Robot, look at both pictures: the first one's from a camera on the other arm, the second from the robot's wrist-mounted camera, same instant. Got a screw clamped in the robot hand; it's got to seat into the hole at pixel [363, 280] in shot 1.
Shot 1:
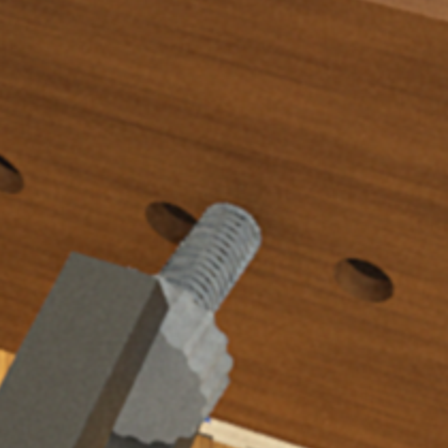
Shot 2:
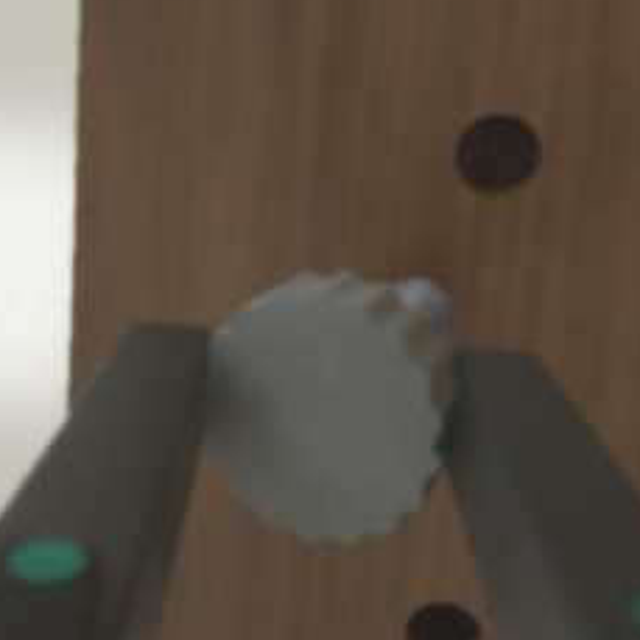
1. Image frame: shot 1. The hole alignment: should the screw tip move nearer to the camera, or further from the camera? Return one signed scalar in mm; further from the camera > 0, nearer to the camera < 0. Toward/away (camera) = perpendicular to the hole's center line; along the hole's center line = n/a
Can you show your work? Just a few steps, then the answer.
Tip at [232, 229], hole at [363, 280]
Gap along the axis ≈ 4.0 mm
Pushed straight in, it lands at [241, 214]
Its miss has a component of 3.2 px nearer to the camera
Scale that way ≈ 3.14 px/mm
Offset = 3.2 / 3.14 = 1.0 mm
So: 1.0
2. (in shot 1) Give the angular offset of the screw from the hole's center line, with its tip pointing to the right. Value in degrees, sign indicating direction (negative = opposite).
4
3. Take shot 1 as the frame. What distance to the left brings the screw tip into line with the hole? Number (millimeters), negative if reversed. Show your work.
Tip at [232, 229], hole at [363, 280]
Gap along the axis ≈ 4.0 mm
Pushed straight in, it lands at [241, 214]
Its miss has a component of 138.9 px to the left
Scale that way ≈ 5.39 px/mm
Offset = 138.9 / 5.39 = 25.8 mm
So: -25.8
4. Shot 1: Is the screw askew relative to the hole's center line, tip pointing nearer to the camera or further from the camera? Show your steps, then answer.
If it were straight, the screw would be seen about 55° from end-on
It's seen about 43° from end-on
Its rear end leans 55 - 43 = 12° nearer to the camera, so its tip points further from the camera
So: further
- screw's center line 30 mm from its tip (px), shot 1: [160, 329]
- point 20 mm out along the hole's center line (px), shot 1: [325, 363]
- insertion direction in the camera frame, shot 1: [0.34, -0.81, 0.47]
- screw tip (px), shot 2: [418, 316]
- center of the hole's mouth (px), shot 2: [498, 156]
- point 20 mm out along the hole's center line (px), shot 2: [503, 179]
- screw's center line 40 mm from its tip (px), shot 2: [320, 411]
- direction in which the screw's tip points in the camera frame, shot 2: [0.40, -0.15, 0.90]
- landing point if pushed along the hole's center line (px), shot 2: [419, 308]
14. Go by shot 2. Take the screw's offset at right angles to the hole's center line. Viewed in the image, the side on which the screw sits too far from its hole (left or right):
Left
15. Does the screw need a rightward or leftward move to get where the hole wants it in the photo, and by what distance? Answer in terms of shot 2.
Rightward, 10.7 mm
